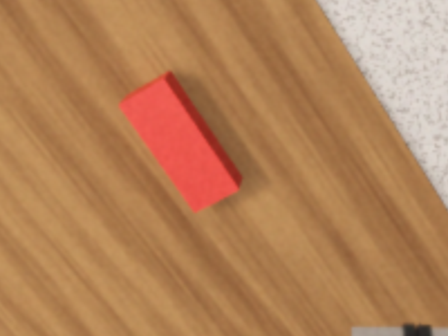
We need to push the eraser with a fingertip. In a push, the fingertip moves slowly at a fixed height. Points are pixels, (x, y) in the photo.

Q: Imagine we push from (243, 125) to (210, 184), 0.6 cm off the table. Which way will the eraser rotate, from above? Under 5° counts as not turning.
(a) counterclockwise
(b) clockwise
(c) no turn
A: b
